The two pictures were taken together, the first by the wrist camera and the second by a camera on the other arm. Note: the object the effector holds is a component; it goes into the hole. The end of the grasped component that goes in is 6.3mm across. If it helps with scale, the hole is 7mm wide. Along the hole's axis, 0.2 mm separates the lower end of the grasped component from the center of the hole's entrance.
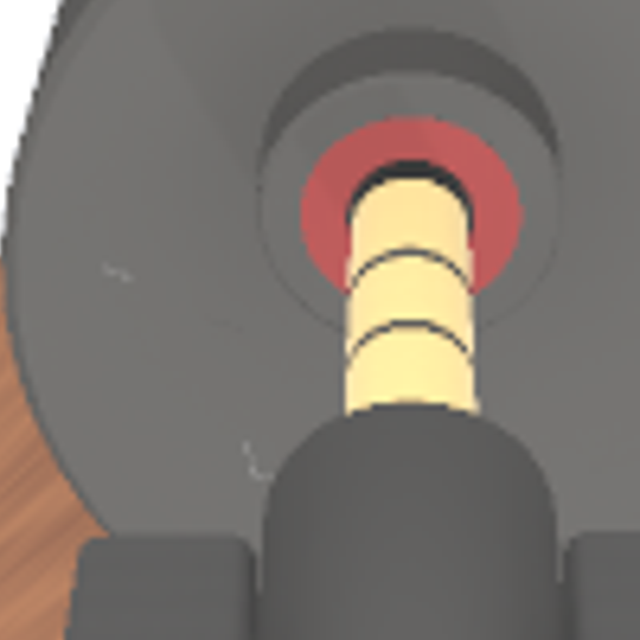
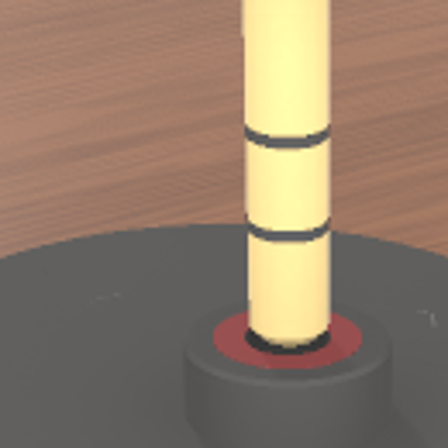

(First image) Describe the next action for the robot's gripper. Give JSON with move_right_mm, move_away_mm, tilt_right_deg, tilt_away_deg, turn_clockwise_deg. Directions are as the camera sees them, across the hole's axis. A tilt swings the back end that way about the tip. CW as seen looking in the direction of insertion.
{"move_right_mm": 0.0, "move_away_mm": -0.3, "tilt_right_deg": 0, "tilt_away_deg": 0, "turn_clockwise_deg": 0}
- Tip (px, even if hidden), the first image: (409, 222)
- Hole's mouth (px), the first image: (410, 216)
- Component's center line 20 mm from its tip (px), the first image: (410, 411)
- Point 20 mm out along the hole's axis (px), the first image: (412, 406)
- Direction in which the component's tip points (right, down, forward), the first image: [0.02, -0.59, 0.81]
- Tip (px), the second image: (288, 334)
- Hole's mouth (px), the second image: (287, 337)
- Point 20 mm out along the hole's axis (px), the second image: (284, 92)
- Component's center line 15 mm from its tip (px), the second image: (287, 153)
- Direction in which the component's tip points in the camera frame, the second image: [-0.03, 0.81, 0.58]
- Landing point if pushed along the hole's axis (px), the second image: (288, 336)
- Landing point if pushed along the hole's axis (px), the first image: (409, 220)
